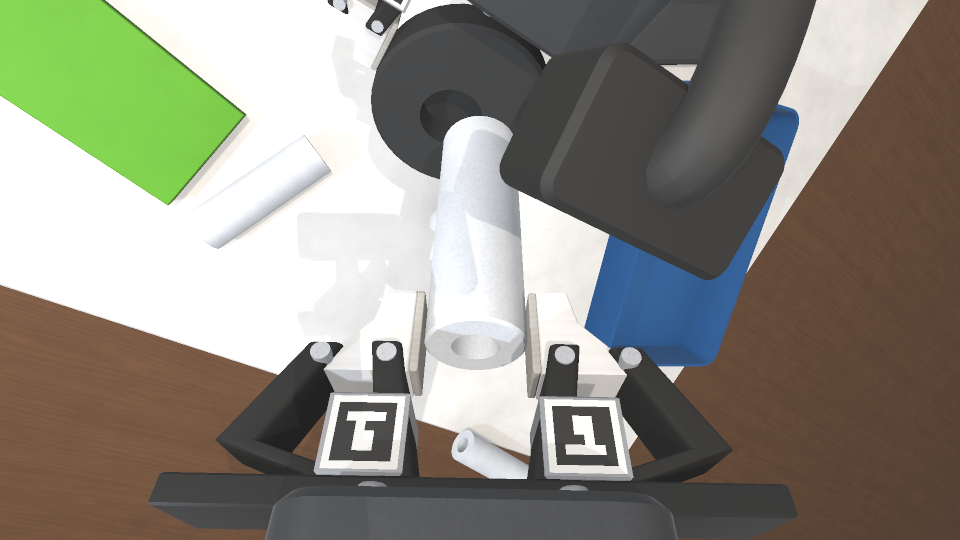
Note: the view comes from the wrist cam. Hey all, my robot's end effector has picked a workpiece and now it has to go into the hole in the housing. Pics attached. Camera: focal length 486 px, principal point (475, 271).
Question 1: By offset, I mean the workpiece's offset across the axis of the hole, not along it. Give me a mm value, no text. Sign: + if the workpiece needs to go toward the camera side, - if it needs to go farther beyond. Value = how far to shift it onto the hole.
-14
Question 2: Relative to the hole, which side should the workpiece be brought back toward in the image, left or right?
Left
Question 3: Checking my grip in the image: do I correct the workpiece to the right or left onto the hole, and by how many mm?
Left, 12 mm
